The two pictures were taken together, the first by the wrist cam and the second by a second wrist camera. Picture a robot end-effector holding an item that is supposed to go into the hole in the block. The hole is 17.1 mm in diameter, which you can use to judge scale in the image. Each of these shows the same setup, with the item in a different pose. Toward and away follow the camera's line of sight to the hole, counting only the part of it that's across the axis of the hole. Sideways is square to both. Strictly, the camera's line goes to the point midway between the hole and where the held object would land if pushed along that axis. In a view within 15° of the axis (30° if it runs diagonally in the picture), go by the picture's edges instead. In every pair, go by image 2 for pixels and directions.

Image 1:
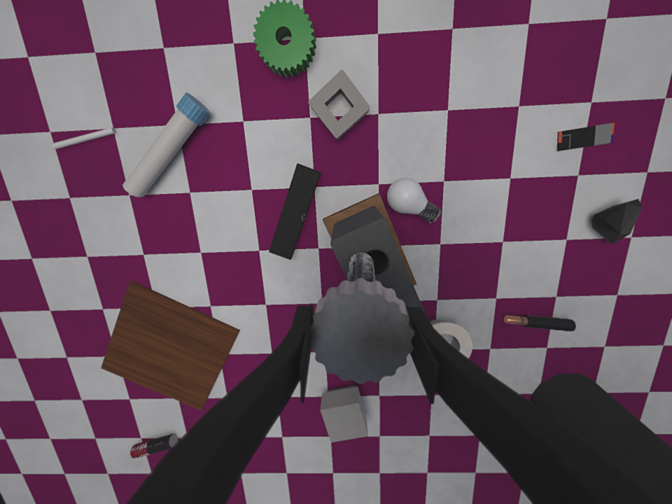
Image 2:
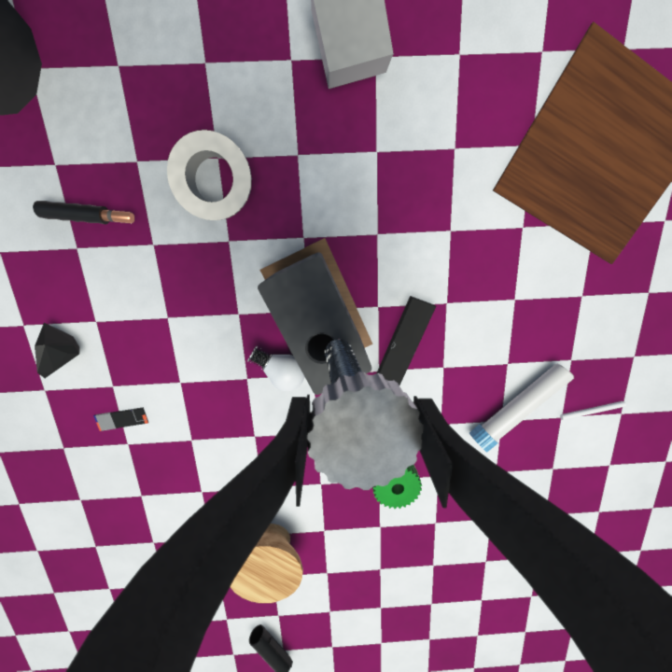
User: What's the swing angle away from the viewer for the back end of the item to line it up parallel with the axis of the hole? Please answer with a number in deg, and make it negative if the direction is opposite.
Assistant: 0

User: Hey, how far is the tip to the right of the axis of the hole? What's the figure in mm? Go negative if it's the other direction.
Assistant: 9.6
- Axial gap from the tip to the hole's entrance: 3.9 mm

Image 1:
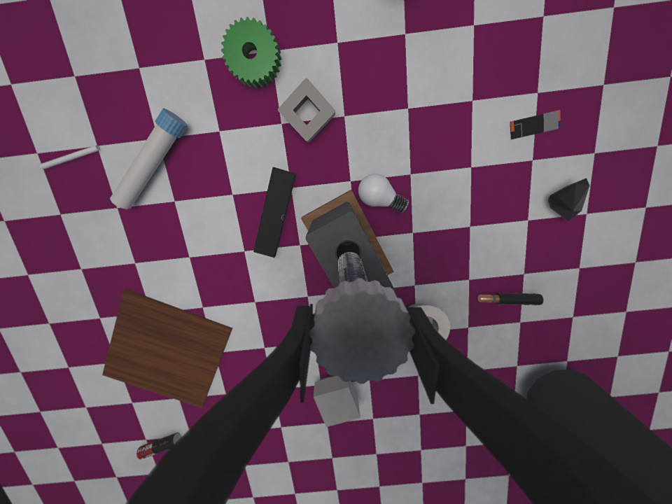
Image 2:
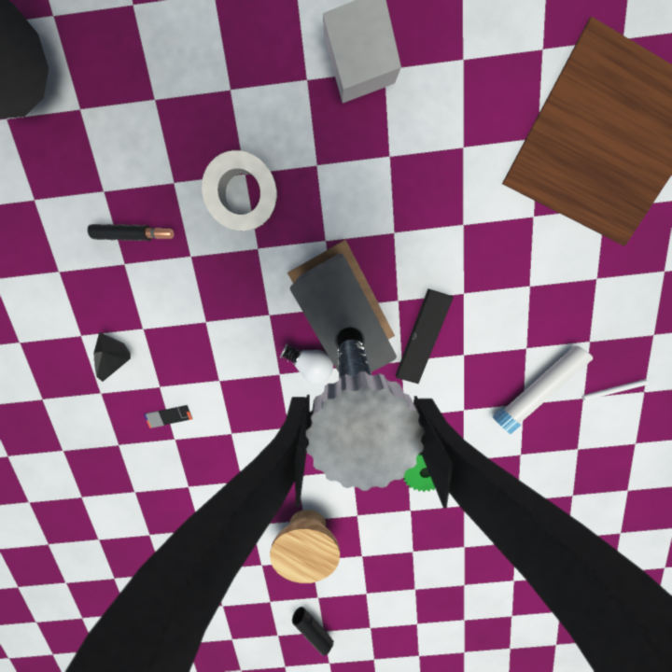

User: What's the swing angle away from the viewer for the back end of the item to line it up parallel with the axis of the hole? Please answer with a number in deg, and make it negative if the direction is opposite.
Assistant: 0

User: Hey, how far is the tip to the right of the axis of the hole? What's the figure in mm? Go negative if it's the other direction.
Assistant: 0.0
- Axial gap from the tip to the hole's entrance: 22.5 mm

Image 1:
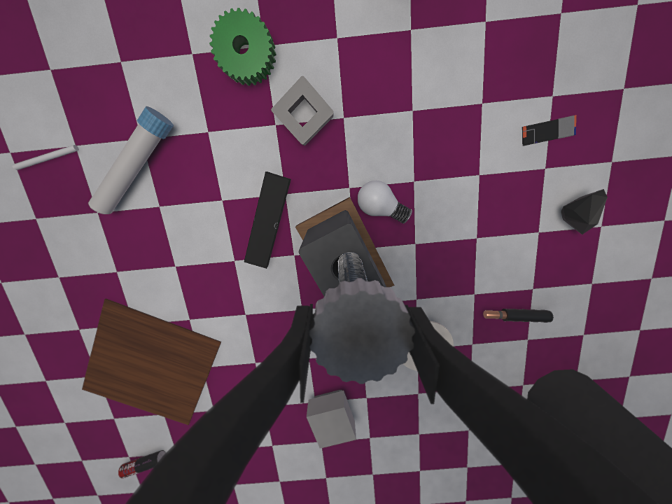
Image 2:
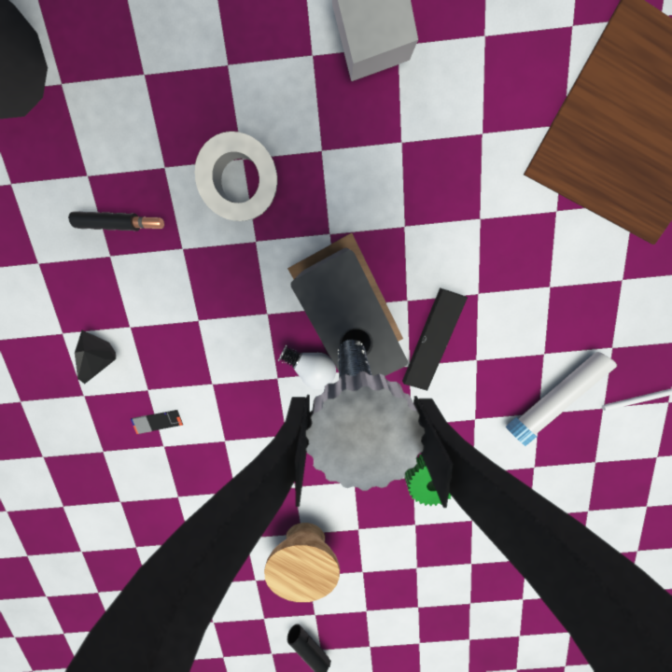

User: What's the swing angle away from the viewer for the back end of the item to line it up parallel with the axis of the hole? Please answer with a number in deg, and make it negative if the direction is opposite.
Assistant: 0

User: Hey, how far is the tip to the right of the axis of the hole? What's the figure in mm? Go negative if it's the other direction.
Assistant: -3.5
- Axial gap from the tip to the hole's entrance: 1.6 mm

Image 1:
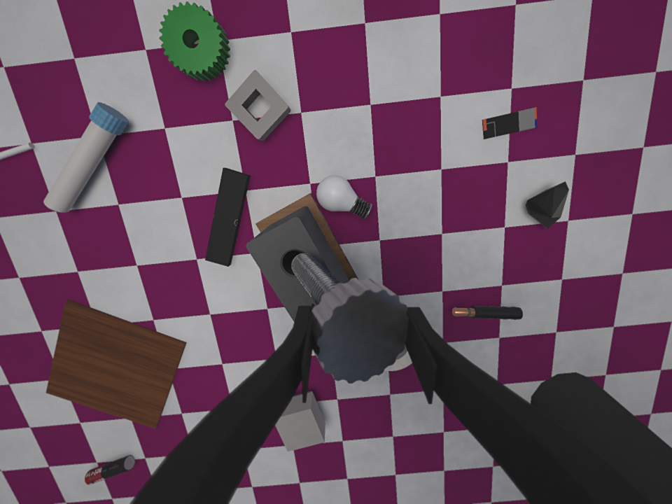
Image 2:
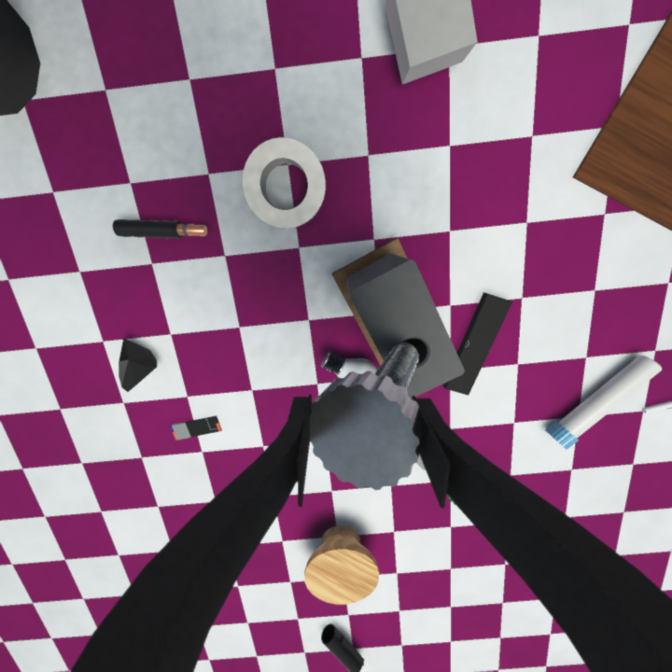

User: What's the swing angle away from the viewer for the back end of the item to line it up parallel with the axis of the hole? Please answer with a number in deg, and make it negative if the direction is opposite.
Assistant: 13

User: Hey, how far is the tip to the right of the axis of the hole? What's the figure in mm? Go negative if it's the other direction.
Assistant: -4.8
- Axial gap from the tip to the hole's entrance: 3.4 mm
